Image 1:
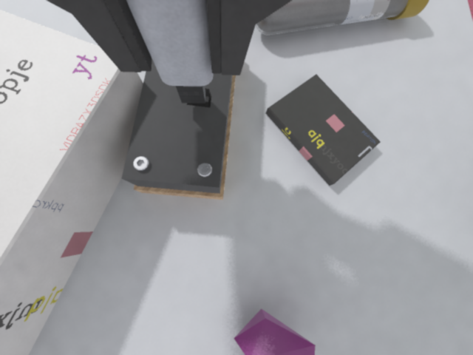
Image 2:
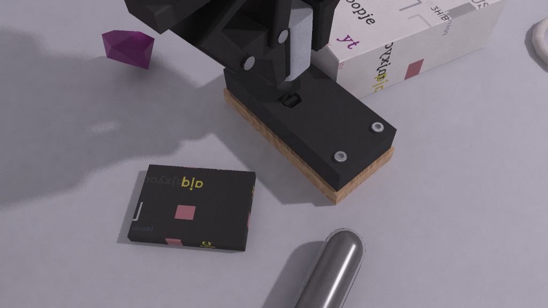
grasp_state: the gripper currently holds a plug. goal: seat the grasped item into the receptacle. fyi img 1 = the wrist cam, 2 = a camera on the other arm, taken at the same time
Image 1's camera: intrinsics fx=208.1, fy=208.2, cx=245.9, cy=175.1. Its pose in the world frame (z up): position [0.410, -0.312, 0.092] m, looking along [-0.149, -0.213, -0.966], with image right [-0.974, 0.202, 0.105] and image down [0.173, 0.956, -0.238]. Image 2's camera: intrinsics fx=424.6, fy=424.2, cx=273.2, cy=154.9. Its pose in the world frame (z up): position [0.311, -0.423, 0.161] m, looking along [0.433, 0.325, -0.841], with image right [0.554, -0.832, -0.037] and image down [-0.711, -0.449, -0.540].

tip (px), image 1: (193, 94)
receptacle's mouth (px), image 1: (199, 96)
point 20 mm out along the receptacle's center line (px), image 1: (192, 54)
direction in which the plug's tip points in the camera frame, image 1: [-0.09, 0.24, 0.97]
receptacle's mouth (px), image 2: (290, 99)
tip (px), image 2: (289, 87)
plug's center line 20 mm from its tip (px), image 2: (289, 51)
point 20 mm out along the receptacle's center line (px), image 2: (290, 65)
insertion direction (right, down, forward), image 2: [0.04, 0.54, 0.84]
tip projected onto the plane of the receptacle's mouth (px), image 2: (289, 94)
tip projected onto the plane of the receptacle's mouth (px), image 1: (195, 101)
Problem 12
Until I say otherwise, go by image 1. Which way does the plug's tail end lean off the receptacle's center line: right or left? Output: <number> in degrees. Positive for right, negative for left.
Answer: -1
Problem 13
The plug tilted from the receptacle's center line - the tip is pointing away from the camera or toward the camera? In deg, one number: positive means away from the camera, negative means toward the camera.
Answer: 0
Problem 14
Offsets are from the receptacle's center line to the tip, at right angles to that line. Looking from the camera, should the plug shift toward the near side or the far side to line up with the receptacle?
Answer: Far side
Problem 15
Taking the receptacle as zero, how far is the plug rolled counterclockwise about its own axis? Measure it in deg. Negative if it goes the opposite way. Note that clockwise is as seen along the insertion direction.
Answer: 7
